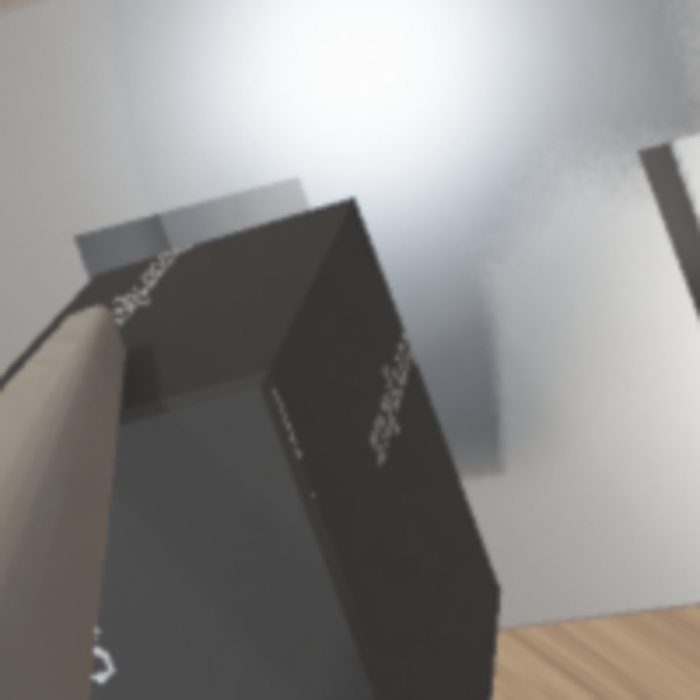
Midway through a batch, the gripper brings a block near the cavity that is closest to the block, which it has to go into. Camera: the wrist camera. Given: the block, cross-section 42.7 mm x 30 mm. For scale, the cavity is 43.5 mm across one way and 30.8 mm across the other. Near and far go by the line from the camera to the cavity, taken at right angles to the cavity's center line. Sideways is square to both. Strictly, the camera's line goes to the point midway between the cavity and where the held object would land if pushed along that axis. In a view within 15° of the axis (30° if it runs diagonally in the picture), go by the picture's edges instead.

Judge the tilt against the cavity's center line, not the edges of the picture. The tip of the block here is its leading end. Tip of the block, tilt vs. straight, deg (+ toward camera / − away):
-6°
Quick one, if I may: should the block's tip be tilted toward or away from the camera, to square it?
Toward
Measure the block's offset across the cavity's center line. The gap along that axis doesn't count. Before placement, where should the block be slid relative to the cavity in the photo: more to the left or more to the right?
It should be slid more to the left.
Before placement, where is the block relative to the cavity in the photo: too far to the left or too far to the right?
It's too far to the right.
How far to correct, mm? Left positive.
7.0 mm
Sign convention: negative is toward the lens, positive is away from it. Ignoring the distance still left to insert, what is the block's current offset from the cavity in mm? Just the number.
-8.9
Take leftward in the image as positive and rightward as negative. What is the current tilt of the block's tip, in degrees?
4°
